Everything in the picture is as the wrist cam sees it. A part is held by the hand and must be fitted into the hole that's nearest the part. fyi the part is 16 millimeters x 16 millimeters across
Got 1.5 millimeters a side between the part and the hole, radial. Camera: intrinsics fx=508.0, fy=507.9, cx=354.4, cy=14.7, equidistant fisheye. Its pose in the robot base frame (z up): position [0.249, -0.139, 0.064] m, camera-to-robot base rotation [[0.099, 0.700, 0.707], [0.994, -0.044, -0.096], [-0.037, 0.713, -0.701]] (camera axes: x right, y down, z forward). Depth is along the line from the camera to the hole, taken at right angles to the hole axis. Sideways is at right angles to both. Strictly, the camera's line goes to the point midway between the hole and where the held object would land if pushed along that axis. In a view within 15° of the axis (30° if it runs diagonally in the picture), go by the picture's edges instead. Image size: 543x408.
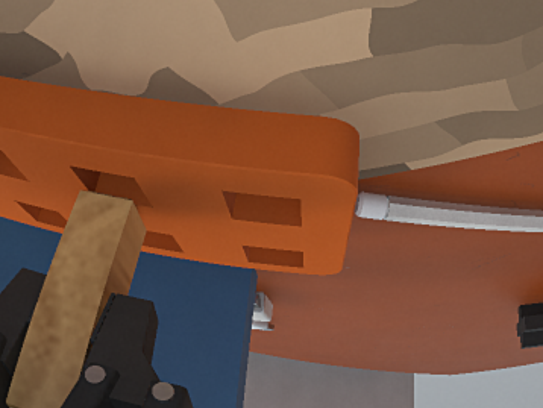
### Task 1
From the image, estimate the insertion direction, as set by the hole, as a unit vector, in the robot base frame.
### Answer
[0.00, 0.00, -1.00]
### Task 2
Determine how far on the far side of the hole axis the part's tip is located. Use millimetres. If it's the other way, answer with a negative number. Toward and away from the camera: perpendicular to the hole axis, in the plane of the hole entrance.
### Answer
8
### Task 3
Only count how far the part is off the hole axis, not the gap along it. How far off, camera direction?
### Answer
8 mm too far from the camera.
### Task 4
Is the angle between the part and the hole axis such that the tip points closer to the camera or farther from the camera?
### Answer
farther
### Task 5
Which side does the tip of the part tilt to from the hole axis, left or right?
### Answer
right
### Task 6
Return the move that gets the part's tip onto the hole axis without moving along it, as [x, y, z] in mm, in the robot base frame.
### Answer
[-7.8, 2.6, 0.0]
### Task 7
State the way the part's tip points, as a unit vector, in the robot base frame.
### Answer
[0.15, -0.02, -0.99]
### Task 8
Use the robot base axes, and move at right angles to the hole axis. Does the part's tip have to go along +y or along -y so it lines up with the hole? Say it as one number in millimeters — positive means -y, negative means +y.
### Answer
-3
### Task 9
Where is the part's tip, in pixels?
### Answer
(114, 208)
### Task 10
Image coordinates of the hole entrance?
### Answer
(112, 187)
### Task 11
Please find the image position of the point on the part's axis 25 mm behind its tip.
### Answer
(88, 286)
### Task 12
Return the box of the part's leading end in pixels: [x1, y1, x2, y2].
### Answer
[85, 189, 143, 225]
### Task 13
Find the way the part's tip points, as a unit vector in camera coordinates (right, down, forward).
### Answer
[0.03, -0.60, 0.80]
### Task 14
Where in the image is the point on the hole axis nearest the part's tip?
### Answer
(109, 197)
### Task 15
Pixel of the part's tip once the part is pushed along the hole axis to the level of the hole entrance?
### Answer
(117, 199)
